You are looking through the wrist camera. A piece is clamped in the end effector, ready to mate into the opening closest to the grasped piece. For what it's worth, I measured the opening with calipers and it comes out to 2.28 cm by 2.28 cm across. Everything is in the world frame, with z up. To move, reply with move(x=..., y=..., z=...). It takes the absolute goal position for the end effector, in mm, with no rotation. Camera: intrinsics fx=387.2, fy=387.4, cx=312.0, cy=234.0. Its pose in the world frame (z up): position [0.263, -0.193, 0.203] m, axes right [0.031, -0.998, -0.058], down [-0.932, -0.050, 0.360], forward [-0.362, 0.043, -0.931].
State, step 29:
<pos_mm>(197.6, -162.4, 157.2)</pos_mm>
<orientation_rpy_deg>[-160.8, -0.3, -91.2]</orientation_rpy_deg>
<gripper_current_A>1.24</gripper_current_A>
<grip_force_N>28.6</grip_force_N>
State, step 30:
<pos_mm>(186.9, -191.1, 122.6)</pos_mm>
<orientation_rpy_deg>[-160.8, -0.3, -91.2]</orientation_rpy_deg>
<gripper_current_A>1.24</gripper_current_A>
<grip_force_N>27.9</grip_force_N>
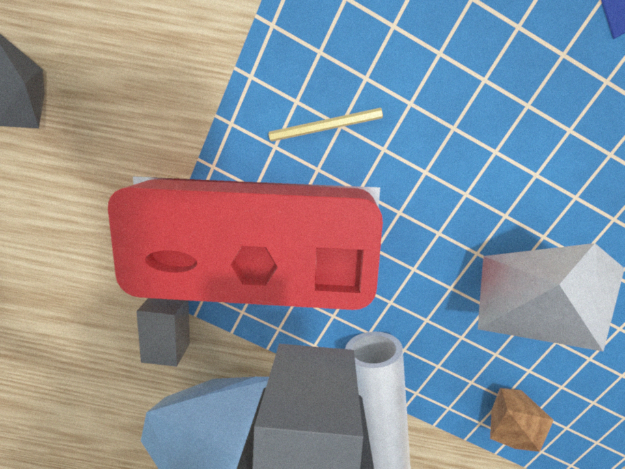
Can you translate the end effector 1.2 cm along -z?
move(x=186.9, y=-191.1, z=110.6)
